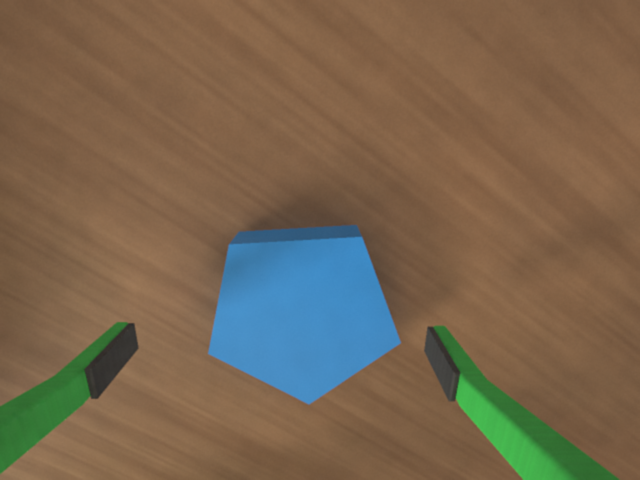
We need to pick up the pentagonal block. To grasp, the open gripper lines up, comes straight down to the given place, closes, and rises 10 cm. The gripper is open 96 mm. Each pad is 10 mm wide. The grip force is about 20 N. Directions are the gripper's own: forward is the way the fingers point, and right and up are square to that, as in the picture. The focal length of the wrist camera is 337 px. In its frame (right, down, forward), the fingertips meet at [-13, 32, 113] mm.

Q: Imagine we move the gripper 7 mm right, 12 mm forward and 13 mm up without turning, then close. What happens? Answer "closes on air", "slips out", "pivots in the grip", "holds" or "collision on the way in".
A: holds
